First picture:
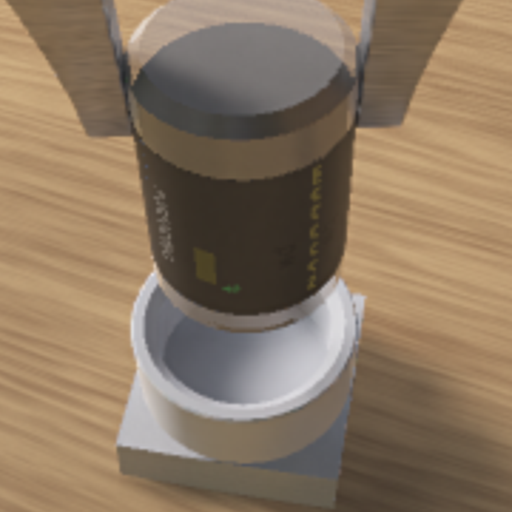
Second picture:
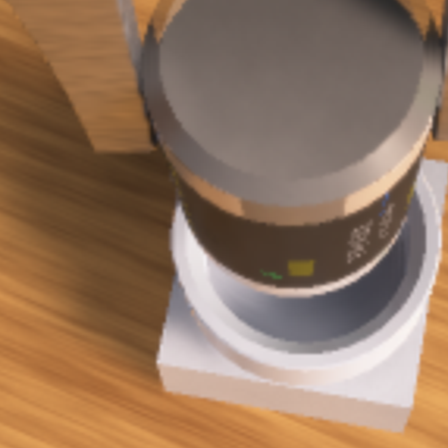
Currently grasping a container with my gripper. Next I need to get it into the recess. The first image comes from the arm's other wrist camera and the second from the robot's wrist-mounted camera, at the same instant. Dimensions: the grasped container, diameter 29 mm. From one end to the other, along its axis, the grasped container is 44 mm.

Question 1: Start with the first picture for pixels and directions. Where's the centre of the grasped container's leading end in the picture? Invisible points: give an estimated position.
[249, 260]

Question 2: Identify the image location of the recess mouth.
[244, 320]

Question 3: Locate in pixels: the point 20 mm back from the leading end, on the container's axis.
[246, 173]

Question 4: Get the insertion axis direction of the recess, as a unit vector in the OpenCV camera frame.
[0.04, 0.63, 0.78]

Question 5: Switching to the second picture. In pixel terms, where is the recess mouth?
[305, 235]

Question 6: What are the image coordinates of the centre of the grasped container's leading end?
[295, 189]

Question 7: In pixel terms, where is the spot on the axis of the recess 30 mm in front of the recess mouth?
[305, 170]

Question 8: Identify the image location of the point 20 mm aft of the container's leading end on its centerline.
[293, 136]

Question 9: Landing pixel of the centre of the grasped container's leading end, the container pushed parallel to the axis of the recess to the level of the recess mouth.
[296, 227]

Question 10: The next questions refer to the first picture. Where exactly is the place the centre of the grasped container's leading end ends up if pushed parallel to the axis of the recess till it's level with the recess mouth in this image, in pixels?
[251, 327]

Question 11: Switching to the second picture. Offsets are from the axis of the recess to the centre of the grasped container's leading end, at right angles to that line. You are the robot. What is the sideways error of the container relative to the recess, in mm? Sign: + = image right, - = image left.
-1.2 mm

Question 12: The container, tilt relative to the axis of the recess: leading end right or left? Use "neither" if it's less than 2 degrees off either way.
neither

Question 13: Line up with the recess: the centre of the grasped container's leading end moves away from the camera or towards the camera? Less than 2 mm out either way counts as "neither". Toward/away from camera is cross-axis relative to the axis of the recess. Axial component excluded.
neither

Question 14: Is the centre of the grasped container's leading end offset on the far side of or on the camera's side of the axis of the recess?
far side

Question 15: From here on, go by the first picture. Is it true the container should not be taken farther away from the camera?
No

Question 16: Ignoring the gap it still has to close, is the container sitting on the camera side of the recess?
Yes
